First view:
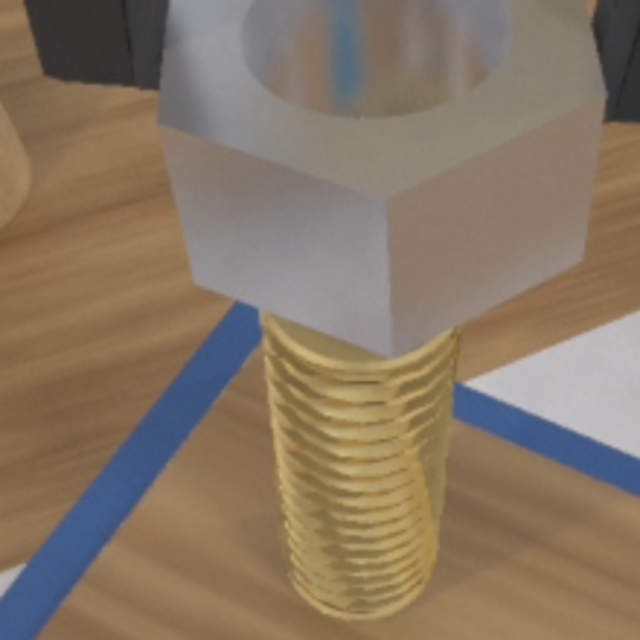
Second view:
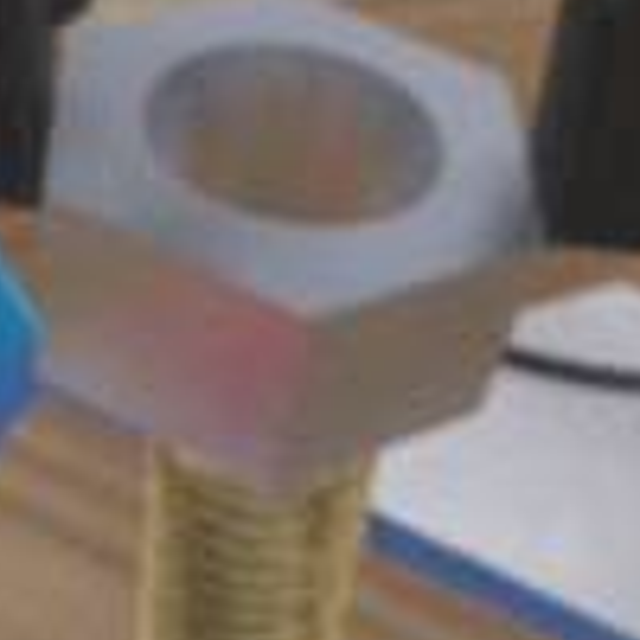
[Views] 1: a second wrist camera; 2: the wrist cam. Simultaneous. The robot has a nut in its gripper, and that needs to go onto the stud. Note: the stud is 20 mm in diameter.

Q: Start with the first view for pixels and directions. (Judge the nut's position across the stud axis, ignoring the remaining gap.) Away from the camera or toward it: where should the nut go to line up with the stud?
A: Toward it

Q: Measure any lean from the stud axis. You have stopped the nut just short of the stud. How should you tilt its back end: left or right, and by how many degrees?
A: Right, 3°

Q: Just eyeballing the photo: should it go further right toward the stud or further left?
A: It should go further left.

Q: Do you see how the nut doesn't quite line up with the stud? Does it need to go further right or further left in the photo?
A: It needs to go further left.

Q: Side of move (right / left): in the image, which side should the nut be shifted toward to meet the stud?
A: Left
